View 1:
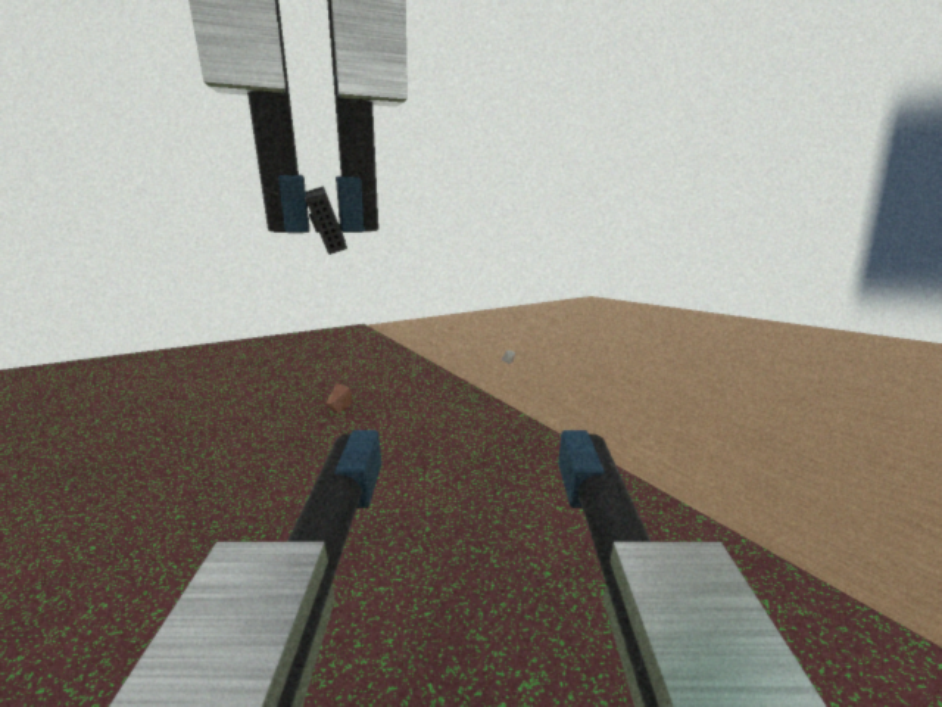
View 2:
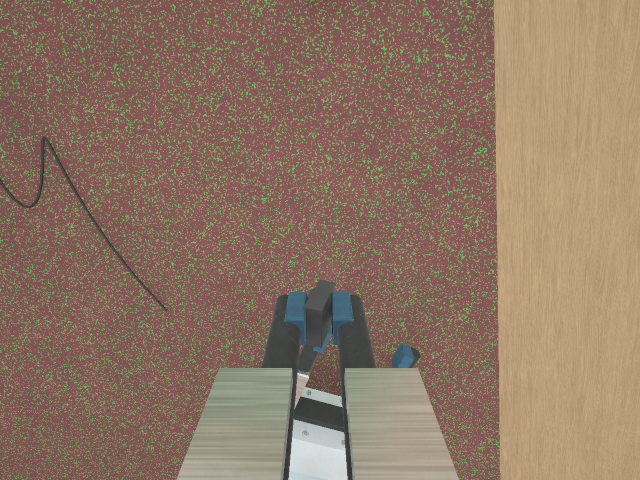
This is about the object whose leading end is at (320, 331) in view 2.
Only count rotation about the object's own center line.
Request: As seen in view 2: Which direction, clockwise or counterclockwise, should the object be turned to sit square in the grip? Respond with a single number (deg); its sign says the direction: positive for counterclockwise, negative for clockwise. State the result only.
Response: 18
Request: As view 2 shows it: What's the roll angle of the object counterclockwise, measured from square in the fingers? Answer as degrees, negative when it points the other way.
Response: -18
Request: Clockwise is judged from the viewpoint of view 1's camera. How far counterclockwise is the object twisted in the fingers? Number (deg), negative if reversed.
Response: 18
